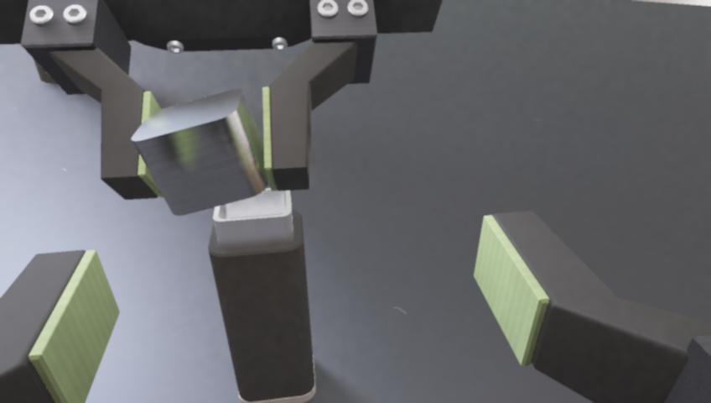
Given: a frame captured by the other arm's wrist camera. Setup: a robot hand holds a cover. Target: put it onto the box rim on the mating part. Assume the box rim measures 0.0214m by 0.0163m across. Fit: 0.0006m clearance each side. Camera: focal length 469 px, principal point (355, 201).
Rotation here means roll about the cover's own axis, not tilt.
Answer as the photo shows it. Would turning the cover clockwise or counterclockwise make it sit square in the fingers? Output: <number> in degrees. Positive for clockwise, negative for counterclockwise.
-1
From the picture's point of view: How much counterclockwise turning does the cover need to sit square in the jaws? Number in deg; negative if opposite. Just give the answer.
1
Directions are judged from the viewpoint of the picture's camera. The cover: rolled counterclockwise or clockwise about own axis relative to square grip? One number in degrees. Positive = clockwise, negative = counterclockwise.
1
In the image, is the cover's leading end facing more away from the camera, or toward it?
away
